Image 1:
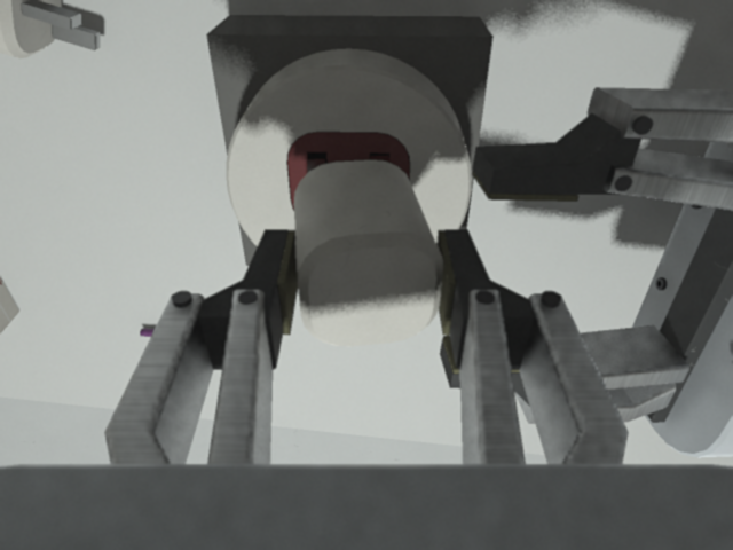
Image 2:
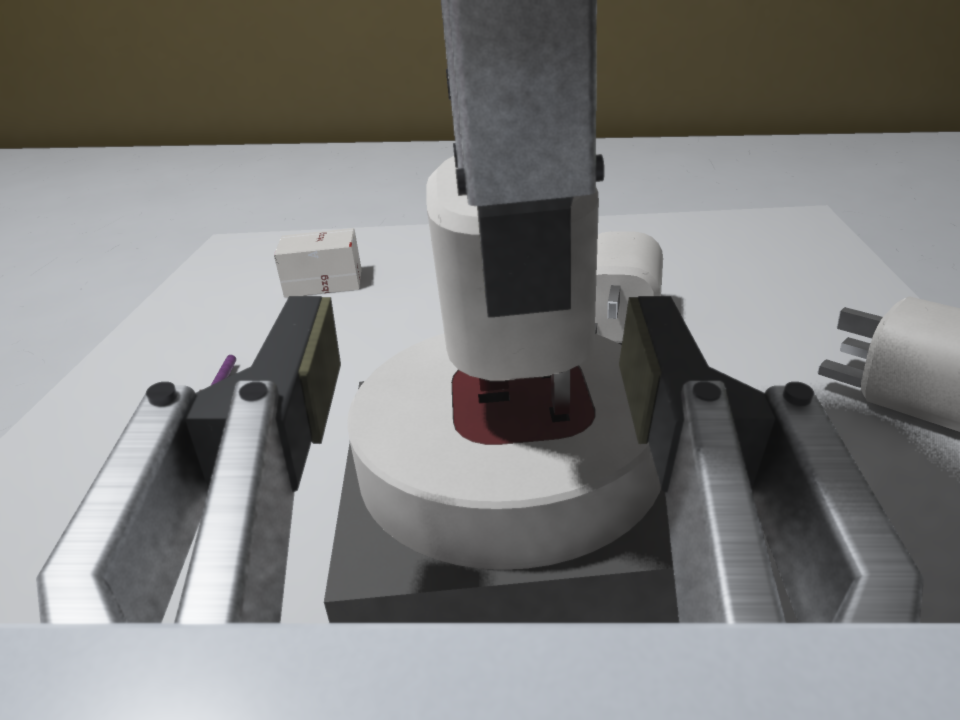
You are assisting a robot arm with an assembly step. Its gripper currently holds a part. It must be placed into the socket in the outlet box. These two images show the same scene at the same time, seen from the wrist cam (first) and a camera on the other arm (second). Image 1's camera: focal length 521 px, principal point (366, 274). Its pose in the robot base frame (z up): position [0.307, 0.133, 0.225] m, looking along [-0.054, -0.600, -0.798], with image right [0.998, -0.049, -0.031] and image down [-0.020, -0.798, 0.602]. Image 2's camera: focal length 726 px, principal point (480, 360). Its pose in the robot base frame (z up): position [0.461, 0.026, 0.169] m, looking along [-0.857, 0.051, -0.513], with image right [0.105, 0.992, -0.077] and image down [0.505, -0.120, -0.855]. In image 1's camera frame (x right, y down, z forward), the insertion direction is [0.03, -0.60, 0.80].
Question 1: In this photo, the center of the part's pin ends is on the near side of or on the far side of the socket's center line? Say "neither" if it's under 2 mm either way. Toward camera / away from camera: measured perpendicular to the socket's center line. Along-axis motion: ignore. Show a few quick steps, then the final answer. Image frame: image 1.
Image 1: leading end at (348, 187), socket at (348, 183)
Image 2: leading end at (520, 383), socket at (520, 394)
Let g be the gap along the axis, d the offset away from image 1's camera, and s the offset to the right in image 1
s ≈ 0.0 mm
In image 1 it looks 1.4 mm out along the axis: 0.46 g + 0.89 d = 1.4
In image 2 it looks 3.1 mm out along the axis: 0.83 g + 0.03 d - 0.56 s = 3.1
Solving: g = 3.7 mm, d = -0.4 mm
=> neither
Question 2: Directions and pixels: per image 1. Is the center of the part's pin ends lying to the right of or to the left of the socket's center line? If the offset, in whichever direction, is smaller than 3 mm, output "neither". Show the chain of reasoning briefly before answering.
Leading end at (348, 187), socket at (348, 183)
Gap along the axis ≈ 3.7 mm
Pushed straight in, it lands at (348, 182)
Its miss has a component of 0.1 px left
Scale that way ≈ 2.76 px/mm
Offset = 0.1 / 2.76 = 0.0 mm
=> neither
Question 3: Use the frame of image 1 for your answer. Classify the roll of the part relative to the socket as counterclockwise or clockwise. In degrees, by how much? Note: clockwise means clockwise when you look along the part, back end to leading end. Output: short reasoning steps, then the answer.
Across its leading end, its midline runs from (308, 189) to (387, 184)
Matched to the socket, that would run from (308, 189) to (387, 184)
So it's rolled about 0°
=> 0°
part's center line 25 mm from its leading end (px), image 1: (356, 224)
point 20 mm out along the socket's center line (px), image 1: (345, 210)
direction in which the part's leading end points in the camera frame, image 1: [-0.13, -0.60, 0.79]
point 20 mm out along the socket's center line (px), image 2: (516, 333)
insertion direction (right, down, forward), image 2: [0.08, 0.85, 0.51]
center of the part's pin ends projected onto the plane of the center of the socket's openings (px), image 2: (521, 394)
